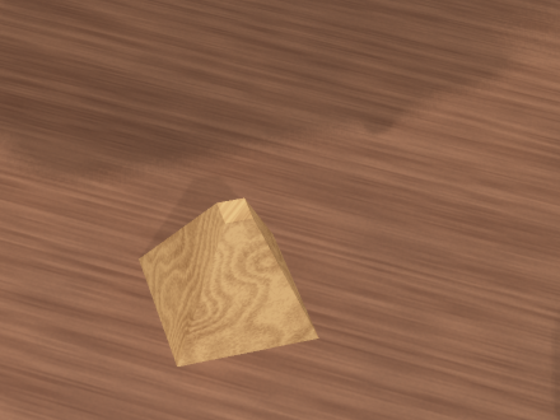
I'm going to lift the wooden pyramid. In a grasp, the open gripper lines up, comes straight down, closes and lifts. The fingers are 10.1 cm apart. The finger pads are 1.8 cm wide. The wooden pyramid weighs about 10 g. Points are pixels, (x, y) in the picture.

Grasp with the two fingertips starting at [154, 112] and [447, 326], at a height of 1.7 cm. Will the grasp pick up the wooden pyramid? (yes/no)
no
